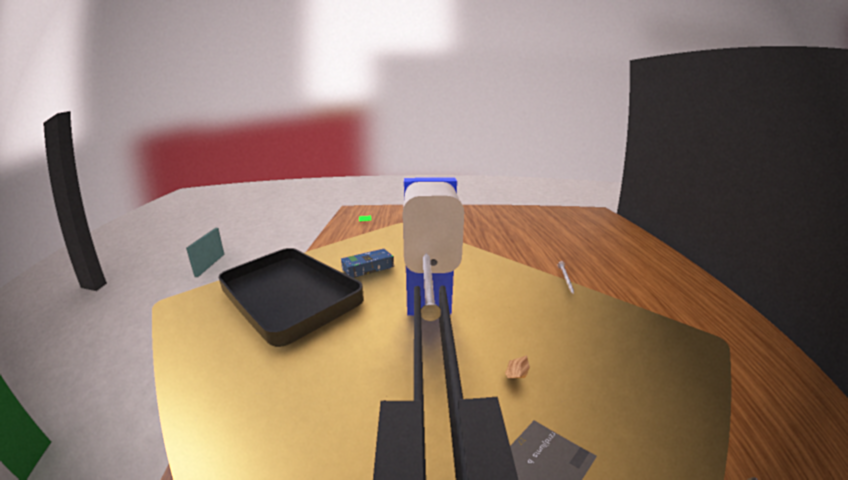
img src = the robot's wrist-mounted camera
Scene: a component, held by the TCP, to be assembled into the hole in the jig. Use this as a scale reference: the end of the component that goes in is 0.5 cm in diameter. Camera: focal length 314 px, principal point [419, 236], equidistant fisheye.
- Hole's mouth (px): [433, 262]
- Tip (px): [426, 253]
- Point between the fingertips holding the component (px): [429, 302]
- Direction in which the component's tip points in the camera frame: [-0.01, -0.37, 0.93]
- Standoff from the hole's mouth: 0.2 mm
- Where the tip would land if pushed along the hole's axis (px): [426, 253]
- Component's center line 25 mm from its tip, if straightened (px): [427, 269]
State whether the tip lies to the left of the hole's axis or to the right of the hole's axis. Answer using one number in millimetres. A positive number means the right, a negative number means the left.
-4.7
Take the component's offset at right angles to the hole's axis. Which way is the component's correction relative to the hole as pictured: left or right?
Right
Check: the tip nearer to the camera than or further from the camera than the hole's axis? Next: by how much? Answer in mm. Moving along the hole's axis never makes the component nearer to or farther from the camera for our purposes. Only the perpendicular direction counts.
8.0 mm nearer
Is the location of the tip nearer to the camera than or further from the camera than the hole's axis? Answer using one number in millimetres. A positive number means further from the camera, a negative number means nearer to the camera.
-8.0
